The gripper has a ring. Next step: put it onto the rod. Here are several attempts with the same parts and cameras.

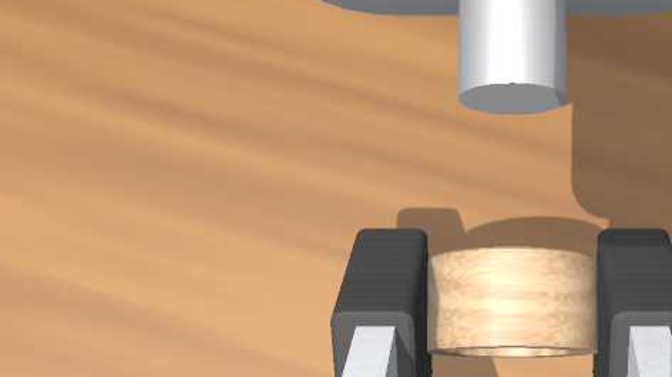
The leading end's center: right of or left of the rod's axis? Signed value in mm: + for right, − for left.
0.0
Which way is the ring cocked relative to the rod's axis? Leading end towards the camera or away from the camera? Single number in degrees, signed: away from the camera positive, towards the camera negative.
0
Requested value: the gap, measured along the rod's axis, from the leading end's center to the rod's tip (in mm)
21.0 mm

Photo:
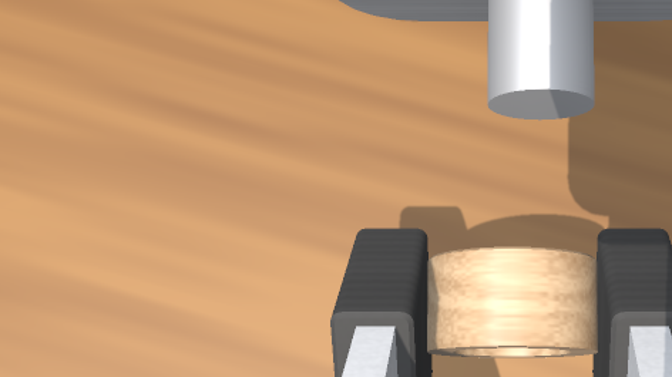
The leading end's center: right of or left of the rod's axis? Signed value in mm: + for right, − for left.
-3.7
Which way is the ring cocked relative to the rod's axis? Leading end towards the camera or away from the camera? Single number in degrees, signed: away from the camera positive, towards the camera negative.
0
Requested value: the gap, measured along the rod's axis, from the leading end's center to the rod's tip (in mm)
20.9 mm

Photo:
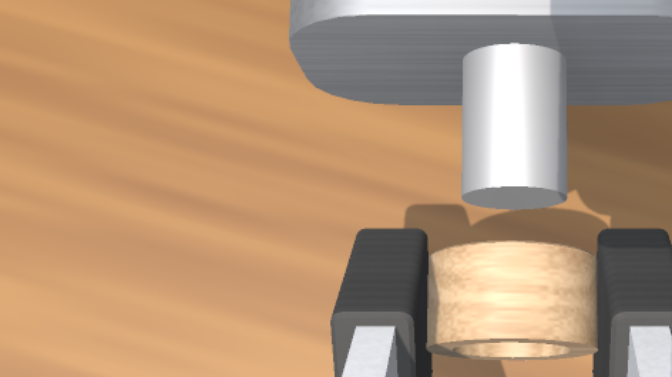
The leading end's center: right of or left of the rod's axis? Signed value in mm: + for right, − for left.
-0.2
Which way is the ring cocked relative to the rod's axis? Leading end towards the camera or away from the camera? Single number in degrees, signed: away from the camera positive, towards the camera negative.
2
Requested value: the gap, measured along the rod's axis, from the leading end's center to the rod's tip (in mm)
8.9 mm

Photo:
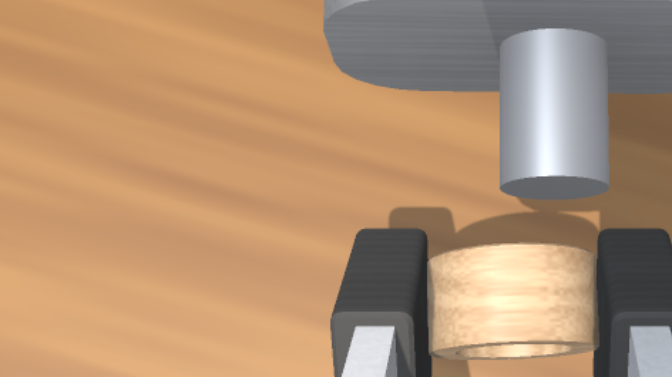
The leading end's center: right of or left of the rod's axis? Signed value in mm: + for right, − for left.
-5.6
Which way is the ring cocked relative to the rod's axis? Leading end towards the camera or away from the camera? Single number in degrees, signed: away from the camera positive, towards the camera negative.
2
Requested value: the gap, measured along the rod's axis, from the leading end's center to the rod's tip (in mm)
9.3 mm

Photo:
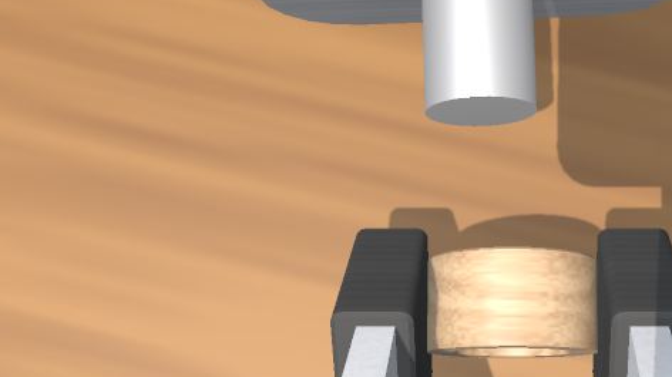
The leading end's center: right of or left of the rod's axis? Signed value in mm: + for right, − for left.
3.2
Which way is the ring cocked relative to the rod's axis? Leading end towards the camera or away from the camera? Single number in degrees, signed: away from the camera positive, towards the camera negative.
1
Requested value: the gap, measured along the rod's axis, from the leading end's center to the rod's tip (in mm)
18.2 mm

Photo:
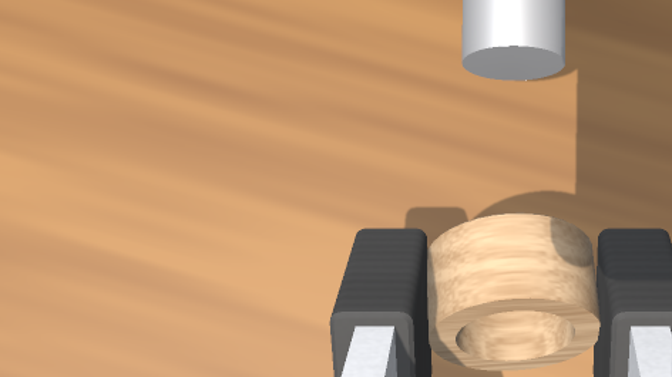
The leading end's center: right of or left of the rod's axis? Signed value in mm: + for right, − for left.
-0.6
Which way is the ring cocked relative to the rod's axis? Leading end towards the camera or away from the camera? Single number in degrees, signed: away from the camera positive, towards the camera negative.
19
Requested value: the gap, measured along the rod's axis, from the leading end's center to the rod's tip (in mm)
26.8 mm

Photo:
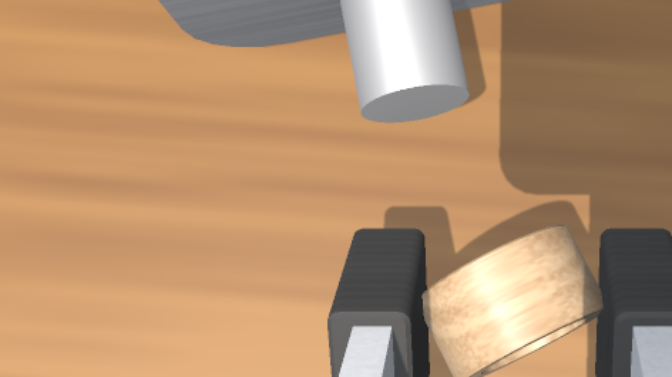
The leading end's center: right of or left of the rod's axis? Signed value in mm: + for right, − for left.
5.6
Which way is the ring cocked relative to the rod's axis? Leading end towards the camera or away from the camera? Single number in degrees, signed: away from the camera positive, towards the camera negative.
0
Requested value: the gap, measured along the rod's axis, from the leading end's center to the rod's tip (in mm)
22.0 mm
